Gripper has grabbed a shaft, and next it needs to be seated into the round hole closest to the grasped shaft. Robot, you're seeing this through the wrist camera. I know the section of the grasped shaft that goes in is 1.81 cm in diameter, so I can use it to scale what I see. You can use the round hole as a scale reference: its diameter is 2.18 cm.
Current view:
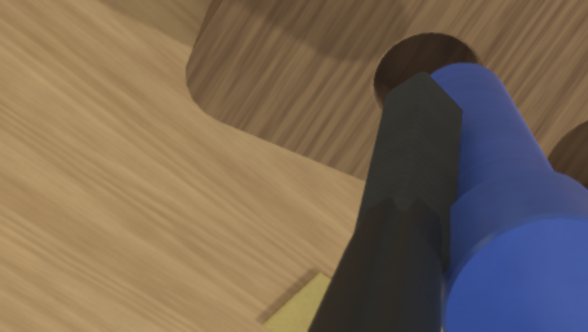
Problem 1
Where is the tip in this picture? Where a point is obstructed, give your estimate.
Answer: [459, 104]

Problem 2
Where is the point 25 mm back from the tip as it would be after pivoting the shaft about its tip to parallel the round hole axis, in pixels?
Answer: [490, 180]

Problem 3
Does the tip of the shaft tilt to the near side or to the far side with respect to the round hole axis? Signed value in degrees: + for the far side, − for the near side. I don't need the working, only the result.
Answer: 3

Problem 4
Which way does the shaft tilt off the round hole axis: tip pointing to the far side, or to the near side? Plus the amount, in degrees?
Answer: 3 deg to the far side

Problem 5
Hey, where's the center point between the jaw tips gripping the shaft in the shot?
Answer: [484, 162]

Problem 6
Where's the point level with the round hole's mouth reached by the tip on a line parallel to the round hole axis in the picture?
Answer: [449, 79]

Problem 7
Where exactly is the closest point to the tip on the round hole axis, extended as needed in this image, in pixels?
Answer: [437, 109]

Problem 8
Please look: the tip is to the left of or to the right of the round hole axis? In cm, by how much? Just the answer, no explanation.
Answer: 0.41 cm right

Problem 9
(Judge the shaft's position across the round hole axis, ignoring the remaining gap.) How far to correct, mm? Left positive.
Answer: 4.1 mm

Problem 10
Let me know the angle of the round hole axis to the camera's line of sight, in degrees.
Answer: 28

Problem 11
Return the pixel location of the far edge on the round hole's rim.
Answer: [445, 126]

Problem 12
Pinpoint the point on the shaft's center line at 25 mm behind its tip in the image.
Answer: [488, 173]
